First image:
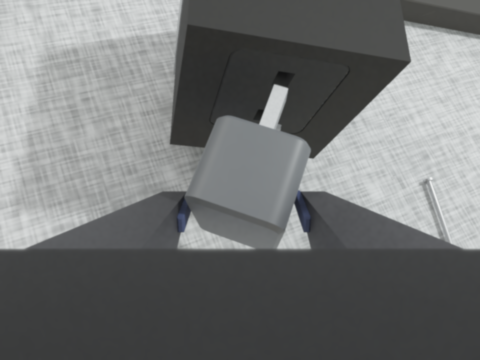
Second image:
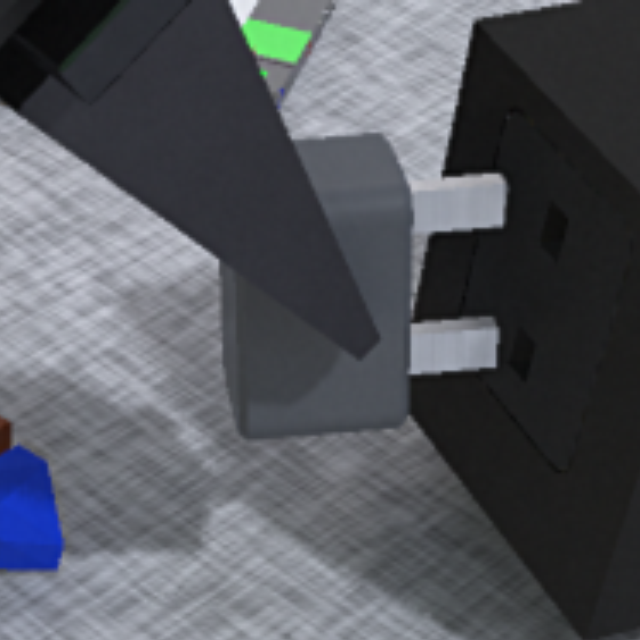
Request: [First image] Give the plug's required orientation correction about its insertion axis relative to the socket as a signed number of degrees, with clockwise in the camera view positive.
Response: 13°
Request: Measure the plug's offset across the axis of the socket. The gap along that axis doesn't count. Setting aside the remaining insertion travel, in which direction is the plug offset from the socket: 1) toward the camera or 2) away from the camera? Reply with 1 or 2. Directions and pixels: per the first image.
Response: 1
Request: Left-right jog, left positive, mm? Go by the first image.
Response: 1.7 mm
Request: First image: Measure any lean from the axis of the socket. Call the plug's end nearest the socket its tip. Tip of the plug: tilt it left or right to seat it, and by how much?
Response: Left by 20°
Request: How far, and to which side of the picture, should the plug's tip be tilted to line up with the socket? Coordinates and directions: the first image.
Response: 20° to the left
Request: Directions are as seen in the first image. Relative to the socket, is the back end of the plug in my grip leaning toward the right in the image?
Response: No
